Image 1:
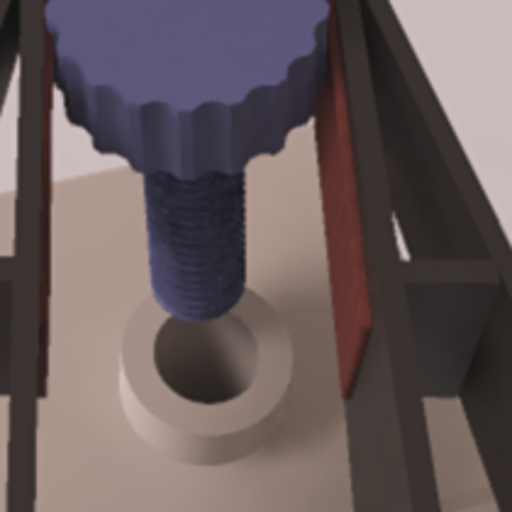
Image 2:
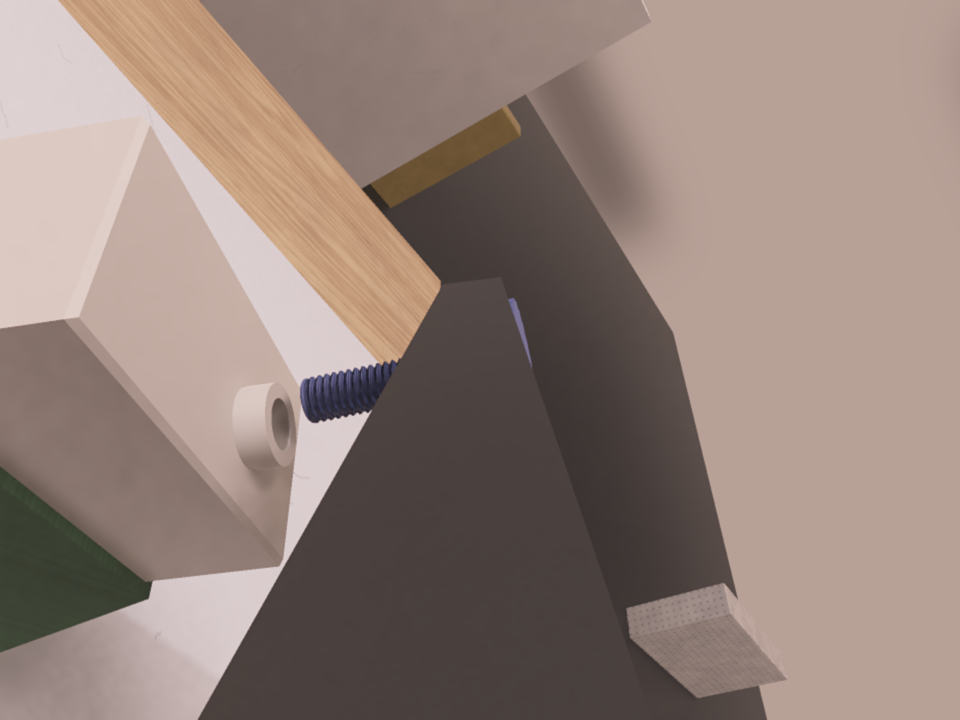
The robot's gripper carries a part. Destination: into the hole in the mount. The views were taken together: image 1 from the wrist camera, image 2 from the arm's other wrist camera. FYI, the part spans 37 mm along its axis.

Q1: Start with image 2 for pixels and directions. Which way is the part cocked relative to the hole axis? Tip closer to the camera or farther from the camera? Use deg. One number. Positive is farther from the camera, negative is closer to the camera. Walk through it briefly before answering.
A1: Tip at [308, 401]
10 mm back along its center line: [365, 389]
If it were straight, that would be at [366, 393]
The difference has a component of 0.7 px closer to the camera
At about 1.43 px/mm, that's 0.7 / 1.43 = 0.5 mm
Its tail end leans asin(0.5 / 10) = 3° that way, so its tip points farther from the camera
Answer: 3

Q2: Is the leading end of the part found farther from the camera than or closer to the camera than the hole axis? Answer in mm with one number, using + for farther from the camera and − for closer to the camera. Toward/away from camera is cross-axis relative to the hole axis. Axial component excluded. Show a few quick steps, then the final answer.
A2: Image 2: tip at [308, 401], hole at [281, 424]
Image 1: tip at [198, 280], hole at [207, 353]
Let g be the gap along the axis, d the offset away from image 2's camera, and s the offset downward in image 2
s ≈ -3.2 mm
In image 2 it looks 4.8 mm out along the axis: 0.94 g + 0.34 d = 4.8
In image 1 it looks 5.5 mm out along the axis: 0.47 g + 0.77 d - 0.43 s = 5.5
Solving: g = 4.1 mm, d = 2.9 mm
Answer: 2.9

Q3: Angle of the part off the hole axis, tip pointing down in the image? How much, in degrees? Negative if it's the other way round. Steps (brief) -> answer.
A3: Tip at [308, 401]
10 mm back along its center line: [365, 389]
If it were straight, that would be at [366, 393]
The difference has a component of 4.0 px up in the image
At about 6.01 px/mm, that's 4.0 / 6.01 = 0.7 mm
Its tail end leans asin(0.7 / 10) = 4° that way, so its tip points down in the image
Answer: 4
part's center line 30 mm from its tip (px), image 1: [189, 57]
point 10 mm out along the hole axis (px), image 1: [215, 289]
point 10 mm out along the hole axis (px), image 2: [340, 416]
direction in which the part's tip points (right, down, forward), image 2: [-0.97, 0.20, 0.13]
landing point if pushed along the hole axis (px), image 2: [284, 404]
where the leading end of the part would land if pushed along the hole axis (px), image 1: [195, 305]

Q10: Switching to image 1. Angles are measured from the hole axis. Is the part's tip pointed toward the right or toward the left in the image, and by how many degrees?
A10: Toward the right, 5°

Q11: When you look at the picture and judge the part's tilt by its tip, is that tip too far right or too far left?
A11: The tip is too far right.
